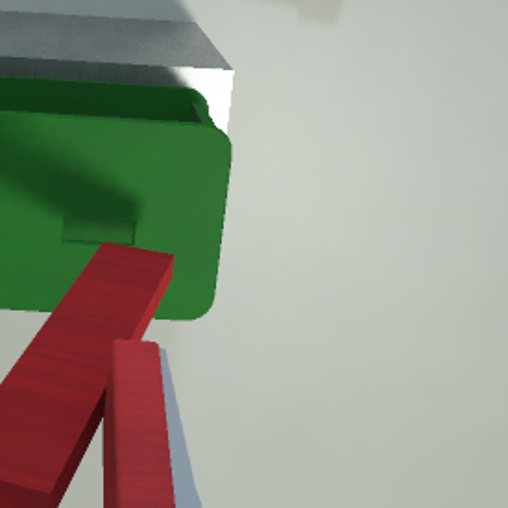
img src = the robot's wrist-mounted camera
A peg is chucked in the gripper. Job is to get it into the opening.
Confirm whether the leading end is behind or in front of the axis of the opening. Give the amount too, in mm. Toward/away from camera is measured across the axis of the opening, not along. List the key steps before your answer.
Leading end at [137, 259], opening at [98, 232]
Gap along the axis ≈ 14.2 mm
Pushed straight in, it lands at [132, 234]
Its miss has a component of 7.1 px away from the viewer
Scale that way ≈ 4.07 px/mm
Offset = 7.1 / 4.07 = 1.7 mm
Final answer: behind, 1.7 mm
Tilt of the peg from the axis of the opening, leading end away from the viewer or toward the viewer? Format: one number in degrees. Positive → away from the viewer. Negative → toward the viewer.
3
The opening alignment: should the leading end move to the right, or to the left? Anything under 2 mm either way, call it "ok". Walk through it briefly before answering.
Leading end at [137, 259], opening at [98, 232]
Gap along the axis ≈ 14.2 mm
Pushed straight in, it lands at [132, 234]
Its miss has a component of 33.2 px to the right
Scale that way ≈ 4.39 px/mm
Offset = 33.2 / 4.39 = 7.6 mm
Final answer: left
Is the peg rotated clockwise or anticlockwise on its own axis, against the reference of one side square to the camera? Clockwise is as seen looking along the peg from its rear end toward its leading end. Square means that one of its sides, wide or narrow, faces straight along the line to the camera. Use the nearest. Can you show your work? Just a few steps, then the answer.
Across its leading end, its midline runs from [102, 253] to [173, 266]
Square to the camera, that would run from [106, 240] to [168, 279]
So it's rolled about 23° anticlockwise
Final answer: anticlockwise
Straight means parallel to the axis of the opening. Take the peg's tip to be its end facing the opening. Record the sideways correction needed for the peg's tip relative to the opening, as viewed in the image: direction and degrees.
Left, 17°
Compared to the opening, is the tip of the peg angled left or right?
Right.
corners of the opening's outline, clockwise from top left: [64, 218], [134, 222], [132, 246], [63, 242]
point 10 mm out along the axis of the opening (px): [100, 249]
